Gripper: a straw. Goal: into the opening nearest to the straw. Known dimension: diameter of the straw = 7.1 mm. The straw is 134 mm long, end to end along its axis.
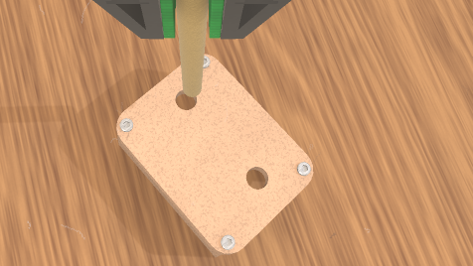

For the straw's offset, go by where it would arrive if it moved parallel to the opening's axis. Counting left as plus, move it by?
1.1 mm

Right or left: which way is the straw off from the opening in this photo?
It's off to the right.

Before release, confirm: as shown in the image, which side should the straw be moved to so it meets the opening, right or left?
Left

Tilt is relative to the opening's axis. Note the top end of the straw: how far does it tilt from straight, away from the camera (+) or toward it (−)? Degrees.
-8.7°

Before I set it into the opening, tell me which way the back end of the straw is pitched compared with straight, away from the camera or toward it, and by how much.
Toward the camera by 8.7°

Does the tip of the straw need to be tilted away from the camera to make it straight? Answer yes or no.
no

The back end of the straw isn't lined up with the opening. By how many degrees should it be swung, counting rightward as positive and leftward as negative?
+2.9°

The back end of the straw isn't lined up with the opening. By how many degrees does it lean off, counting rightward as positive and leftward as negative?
-2.9°

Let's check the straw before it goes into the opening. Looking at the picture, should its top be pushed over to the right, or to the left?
Right

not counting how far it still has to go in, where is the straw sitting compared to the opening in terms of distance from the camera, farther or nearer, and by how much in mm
nearer, 3.5 mm

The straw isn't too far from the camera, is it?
No, it isn't.

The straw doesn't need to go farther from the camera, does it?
Yes, it does.
